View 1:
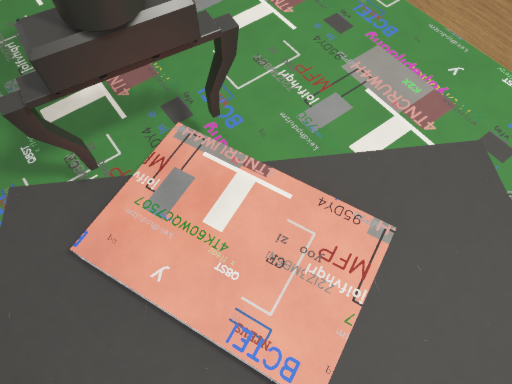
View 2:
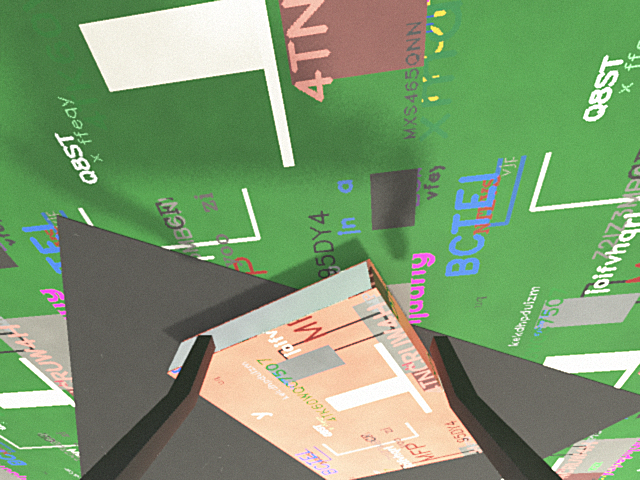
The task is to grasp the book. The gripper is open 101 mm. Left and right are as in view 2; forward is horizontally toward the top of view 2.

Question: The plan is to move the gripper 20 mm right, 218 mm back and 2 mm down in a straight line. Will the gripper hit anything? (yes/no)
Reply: no
